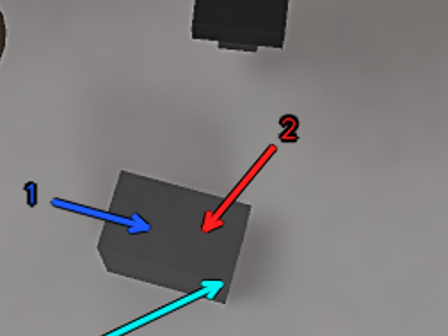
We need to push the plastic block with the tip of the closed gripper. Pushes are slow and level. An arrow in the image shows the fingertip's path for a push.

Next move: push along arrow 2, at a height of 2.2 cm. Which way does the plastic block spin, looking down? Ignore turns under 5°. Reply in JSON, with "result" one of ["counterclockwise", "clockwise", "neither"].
{"result": "clockwise"}
